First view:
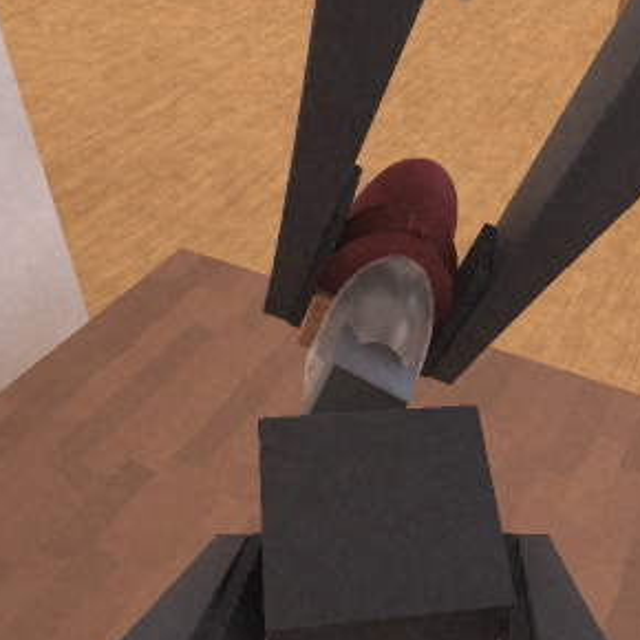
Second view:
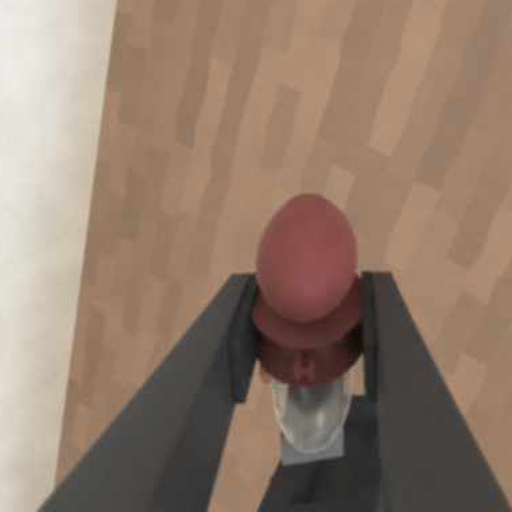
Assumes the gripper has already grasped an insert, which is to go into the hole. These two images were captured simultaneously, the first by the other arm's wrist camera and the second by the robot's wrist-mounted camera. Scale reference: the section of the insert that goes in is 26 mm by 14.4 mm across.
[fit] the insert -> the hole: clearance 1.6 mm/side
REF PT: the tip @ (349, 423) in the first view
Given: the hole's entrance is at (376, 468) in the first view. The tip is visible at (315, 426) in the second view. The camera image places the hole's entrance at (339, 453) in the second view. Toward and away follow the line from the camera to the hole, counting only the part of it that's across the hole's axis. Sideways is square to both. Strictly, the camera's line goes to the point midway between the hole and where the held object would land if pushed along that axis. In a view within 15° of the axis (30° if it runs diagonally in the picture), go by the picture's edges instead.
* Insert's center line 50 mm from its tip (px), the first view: (392, 245)
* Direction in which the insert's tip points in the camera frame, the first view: [-0.10, 0.73, -0.67]
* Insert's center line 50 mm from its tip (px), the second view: (307, 251)
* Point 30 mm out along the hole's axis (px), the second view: (299, 367)
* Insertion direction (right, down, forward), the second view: [0.31, 0.88, 0.37]
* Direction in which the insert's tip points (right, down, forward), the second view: [0.02, 0.94, 0.33]
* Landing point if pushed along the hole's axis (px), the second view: (327, 451)
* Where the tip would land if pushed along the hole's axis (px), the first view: (354, 471)

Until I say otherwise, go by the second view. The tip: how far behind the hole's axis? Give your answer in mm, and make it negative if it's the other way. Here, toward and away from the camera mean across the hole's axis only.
2.5

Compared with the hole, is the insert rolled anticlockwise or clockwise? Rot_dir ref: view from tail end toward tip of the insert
Anticlockwise

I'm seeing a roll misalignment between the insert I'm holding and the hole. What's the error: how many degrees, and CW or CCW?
18° CCW

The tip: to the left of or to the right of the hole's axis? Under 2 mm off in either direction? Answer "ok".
Left

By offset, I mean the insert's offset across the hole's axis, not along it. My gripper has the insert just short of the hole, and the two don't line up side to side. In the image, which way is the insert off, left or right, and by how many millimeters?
Left, 2.5 mm

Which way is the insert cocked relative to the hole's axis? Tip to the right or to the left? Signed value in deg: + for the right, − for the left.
-17

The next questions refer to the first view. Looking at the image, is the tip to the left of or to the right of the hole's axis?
Left

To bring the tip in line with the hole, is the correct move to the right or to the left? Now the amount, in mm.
Right, 3.5 mm
